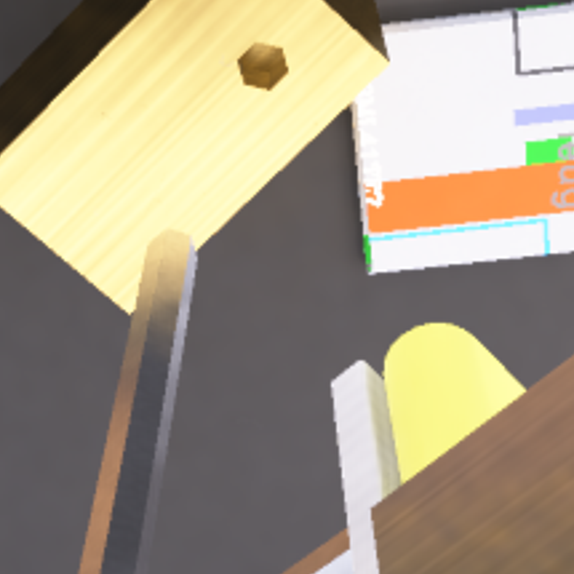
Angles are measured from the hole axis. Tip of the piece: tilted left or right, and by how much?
Right by 3.9°
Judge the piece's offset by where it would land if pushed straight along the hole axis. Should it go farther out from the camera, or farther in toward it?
Farther in toward the camera, 6.0 mm.
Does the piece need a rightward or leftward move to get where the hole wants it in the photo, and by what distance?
Rightward, 7.9 mm
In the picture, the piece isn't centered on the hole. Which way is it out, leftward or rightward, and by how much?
Leftward, 7.9 mm
